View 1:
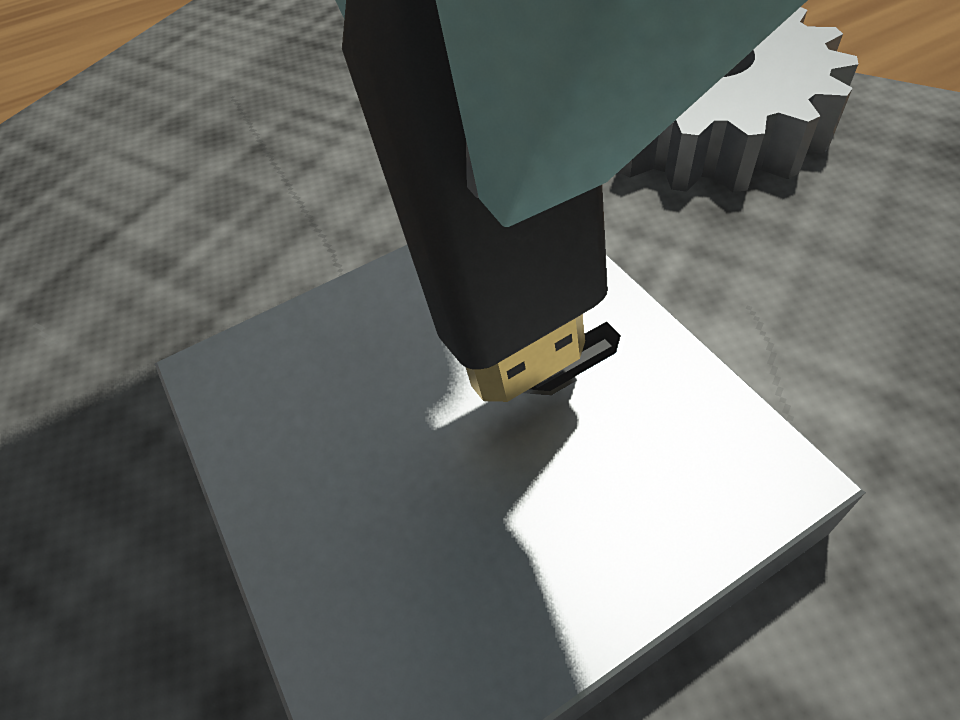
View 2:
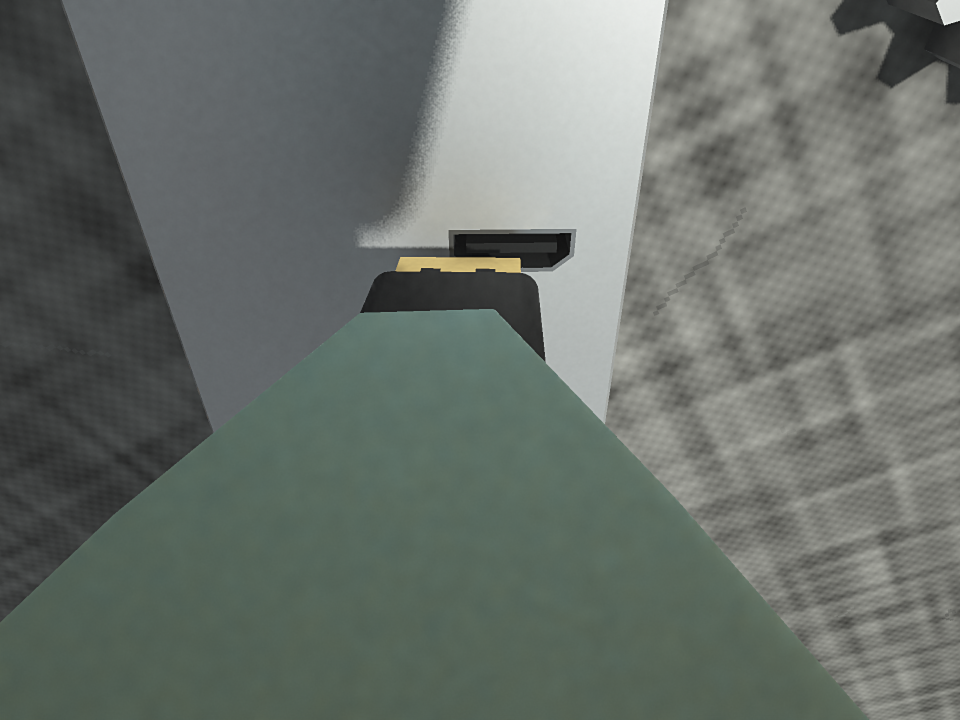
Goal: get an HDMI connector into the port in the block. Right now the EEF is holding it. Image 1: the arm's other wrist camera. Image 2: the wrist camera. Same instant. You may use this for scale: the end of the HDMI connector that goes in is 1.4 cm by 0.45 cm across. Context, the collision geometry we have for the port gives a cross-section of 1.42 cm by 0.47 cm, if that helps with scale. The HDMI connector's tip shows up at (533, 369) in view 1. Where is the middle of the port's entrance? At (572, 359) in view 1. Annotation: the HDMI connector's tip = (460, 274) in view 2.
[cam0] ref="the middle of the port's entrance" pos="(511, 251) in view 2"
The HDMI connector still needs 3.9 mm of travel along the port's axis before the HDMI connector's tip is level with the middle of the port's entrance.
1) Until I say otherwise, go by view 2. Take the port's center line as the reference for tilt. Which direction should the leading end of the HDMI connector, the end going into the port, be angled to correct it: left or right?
left
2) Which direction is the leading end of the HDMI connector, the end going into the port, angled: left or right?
right
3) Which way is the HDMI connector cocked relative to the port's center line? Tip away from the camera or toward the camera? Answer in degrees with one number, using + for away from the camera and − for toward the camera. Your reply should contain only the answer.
7
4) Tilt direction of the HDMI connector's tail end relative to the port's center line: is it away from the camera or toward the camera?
Toward
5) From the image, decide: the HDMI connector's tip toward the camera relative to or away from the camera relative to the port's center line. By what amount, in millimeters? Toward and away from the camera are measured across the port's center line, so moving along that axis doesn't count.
Away, 0.8 mm
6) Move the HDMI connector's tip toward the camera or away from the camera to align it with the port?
Toward
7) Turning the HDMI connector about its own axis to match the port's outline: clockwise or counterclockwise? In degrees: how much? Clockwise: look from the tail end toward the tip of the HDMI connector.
0°
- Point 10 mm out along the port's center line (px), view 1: (574, 304)
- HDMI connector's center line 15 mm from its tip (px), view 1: (514, 270)
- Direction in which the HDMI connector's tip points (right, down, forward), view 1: [0.18, 0.65, 0.73]
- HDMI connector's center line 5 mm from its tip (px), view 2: (458, 292)
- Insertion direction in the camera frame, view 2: [-0.01, -0.61, 0.79]
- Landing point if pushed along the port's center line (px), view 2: (461, 258)
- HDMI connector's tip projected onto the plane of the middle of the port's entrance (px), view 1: (533, 388)
